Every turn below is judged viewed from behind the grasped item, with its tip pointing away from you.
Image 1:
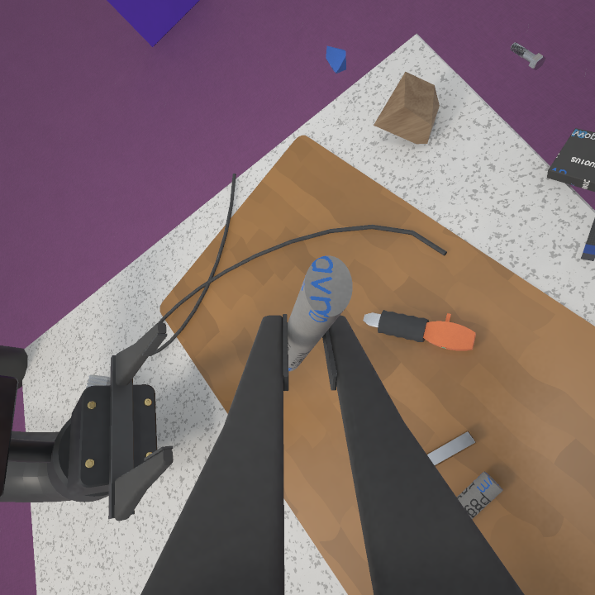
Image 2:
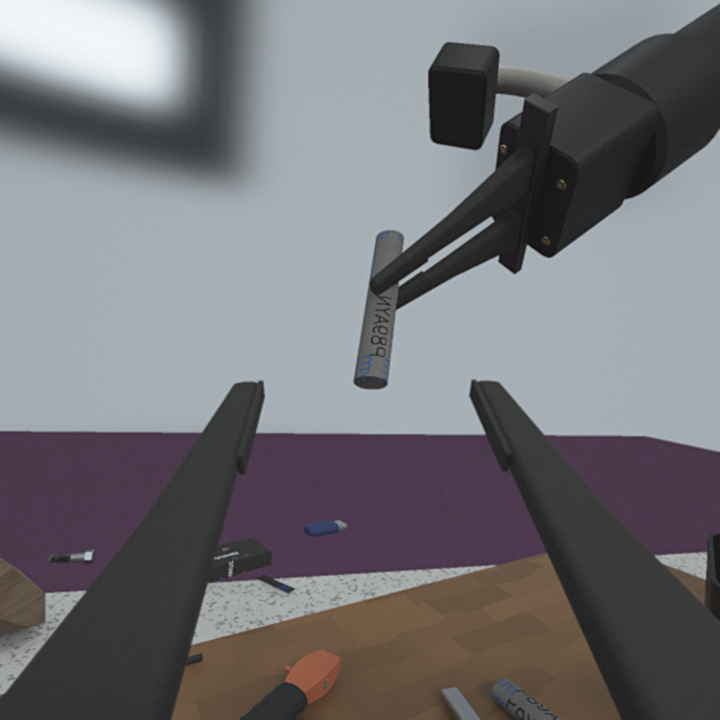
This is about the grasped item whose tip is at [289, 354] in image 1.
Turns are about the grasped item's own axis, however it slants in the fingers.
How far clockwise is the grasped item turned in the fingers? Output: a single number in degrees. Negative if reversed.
5
